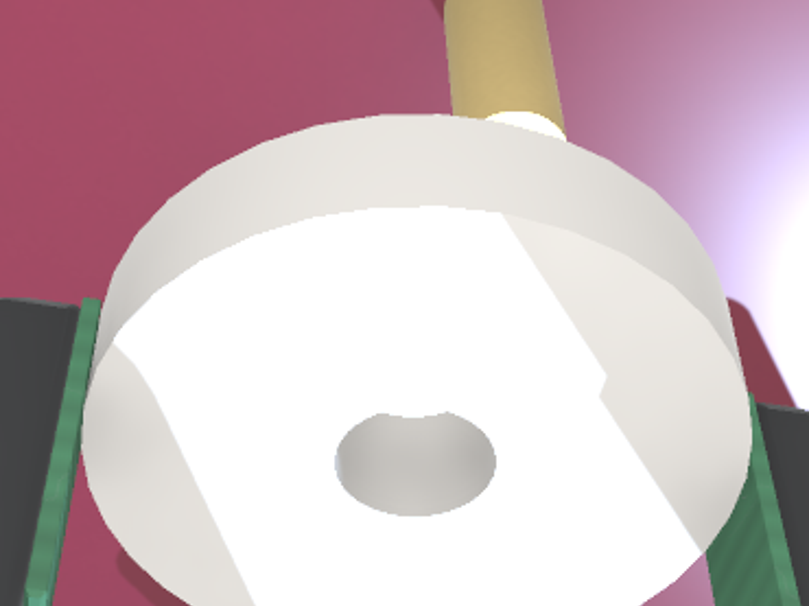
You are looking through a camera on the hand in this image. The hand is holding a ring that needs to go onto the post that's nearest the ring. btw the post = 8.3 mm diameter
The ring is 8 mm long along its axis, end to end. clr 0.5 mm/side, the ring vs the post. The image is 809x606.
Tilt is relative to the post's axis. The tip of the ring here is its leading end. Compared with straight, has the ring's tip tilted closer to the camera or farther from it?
Closer to the camera.

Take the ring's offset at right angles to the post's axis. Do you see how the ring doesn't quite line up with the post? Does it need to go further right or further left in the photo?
It needs to go further right.

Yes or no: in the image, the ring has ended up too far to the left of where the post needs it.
Yes

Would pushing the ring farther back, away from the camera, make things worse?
No
